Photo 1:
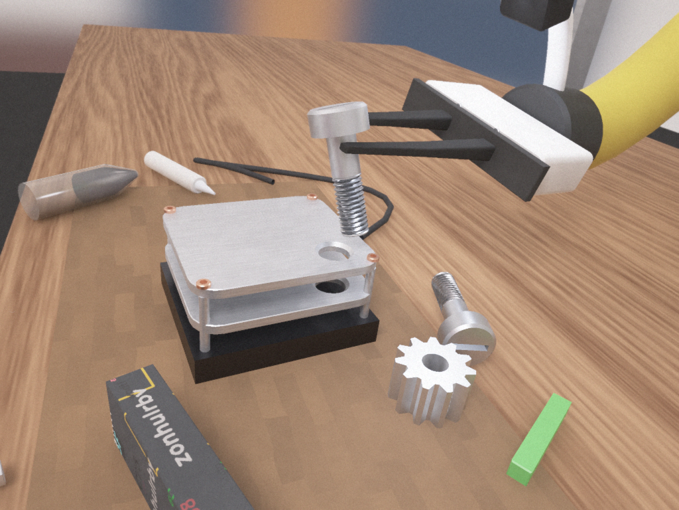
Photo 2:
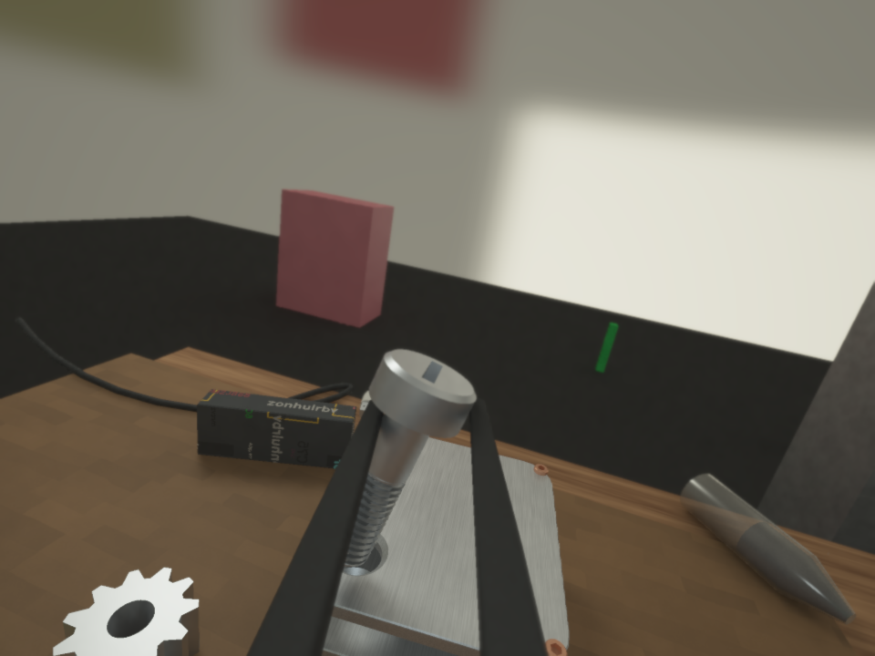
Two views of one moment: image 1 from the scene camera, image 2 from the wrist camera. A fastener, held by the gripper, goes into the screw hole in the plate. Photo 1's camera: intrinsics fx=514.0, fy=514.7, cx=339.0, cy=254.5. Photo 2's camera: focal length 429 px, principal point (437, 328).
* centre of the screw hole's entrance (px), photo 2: (358, 549)
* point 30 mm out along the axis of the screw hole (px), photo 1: (340, 200)
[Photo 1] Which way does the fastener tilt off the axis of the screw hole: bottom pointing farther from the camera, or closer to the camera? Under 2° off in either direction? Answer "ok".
closer
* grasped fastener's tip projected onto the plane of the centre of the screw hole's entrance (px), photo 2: (343, 572)
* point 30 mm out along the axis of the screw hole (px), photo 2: (367, 481)
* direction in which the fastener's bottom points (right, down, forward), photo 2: [-0.43, 0.89, 0.19]
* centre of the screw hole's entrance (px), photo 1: (334, 250)
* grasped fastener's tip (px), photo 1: (355, 232)
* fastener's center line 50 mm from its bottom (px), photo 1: (341, 140)
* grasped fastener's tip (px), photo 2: (346, 548)
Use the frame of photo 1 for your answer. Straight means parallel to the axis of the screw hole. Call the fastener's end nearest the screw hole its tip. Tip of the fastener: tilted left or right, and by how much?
Right by 15°
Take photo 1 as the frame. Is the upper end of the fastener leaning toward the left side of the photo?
Yes
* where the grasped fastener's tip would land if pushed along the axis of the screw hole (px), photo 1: (352, 249)
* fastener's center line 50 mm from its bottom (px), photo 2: (409, 419)
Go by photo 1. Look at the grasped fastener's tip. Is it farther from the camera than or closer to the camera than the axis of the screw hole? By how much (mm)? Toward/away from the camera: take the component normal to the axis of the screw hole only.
farther, 4 mm
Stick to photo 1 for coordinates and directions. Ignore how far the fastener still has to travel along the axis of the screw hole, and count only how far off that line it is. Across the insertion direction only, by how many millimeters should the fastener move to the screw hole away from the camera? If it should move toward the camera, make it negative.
-4 mm
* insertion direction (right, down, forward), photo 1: [-0.11, 0.87, 0.49]
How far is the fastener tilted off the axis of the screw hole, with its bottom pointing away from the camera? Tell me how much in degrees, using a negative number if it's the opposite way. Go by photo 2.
-6
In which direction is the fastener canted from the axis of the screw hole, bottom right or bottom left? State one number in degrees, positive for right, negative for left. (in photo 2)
-16
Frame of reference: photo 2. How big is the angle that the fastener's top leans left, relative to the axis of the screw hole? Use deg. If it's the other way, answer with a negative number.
-16
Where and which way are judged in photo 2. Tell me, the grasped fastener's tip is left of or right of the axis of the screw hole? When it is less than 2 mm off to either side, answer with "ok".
left
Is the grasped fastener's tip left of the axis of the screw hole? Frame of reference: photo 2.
yes
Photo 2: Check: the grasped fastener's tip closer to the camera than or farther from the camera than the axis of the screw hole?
closer
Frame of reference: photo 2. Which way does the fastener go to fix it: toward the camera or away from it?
Away from the camera, 10 mm.
